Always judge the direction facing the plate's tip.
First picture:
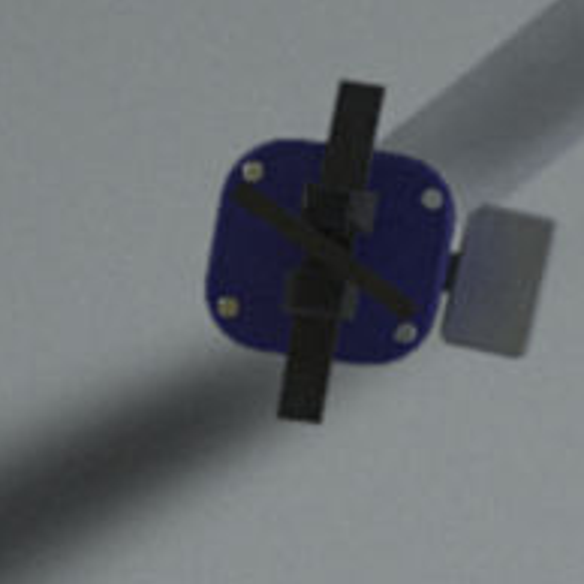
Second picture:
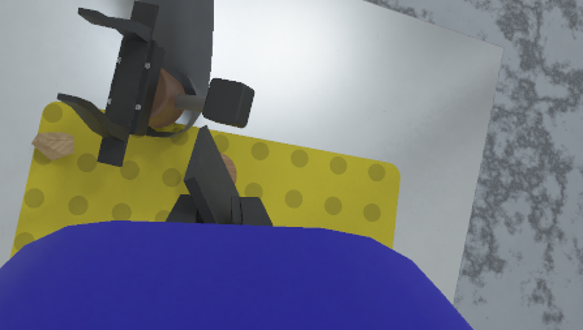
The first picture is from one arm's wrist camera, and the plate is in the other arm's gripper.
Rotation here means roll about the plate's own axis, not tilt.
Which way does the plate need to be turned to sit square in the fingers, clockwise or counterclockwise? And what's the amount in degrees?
27 deg counterclockwise

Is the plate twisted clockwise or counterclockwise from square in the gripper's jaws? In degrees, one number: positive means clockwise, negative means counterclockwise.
27
